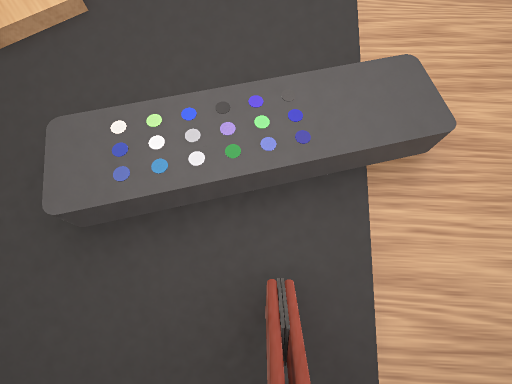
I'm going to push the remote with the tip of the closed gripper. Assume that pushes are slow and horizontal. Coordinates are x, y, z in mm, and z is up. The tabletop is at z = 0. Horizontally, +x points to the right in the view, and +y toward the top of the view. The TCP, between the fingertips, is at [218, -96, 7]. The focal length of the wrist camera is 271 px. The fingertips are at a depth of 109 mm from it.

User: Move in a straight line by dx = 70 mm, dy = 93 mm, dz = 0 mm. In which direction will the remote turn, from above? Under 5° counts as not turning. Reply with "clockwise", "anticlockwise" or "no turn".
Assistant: anticlockwise

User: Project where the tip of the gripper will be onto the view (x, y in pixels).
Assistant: [405, 107]

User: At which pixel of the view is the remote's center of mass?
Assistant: [253, 135]
